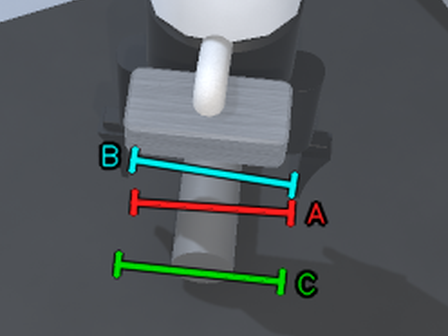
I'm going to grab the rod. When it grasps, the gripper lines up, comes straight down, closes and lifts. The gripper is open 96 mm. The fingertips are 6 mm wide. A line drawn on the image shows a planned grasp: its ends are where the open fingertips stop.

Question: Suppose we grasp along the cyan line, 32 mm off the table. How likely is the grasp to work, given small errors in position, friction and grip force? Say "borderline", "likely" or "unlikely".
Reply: unlikely
